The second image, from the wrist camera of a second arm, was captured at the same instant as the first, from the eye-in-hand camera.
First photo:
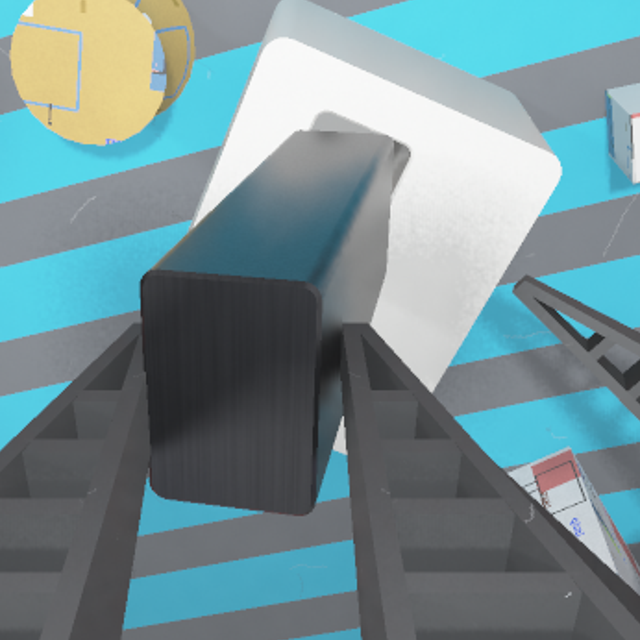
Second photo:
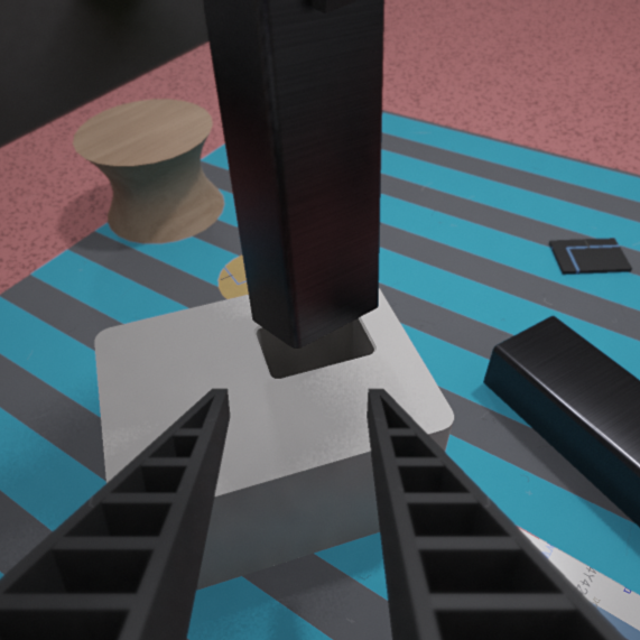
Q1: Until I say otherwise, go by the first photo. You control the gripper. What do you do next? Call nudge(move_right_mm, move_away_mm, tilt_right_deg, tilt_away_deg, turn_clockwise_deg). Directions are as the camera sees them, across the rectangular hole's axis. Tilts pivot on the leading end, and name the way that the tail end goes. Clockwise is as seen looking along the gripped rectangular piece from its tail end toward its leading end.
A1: nudge(-0.3, 1.1, 8, 7, 23)
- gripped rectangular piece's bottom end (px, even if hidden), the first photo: (339, 206)
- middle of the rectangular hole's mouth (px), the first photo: (337, 194)
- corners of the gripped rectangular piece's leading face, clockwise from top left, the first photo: (292, 131), (392, 136), (383, 278), (289, 270)
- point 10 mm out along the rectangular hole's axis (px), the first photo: (337, 211)
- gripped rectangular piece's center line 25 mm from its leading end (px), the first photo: (320, 239)
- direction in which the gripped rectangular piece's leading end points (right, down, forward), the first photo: [0.20, -0.39, 0.90]
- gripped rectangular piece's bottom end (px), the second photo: (315, 313)
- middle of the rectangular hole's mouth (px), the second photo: (313, 339)
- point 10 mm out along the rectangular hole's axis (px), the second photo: (312, 315)
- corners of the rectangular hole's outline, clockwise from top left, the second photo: (254, 327), (351, 303), (377, 351), (272, 379)
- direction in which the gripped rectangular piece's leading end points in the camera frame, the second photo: [0.06, 0.75, 0.66]
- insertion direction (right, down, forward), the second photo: [0.04, 0.62, 0.79]
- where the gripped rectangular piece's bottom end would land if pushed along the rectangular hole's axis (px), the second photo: (317, 338)
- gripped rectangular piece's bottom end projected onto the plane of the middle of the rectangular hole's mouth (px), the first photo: (338, 190)
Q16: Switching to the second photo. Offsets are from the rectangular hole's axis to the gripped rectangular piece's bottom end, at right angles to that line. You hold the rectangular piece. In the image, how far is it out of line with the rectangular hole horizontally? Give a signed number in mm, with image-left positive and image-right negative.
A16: -1 mm
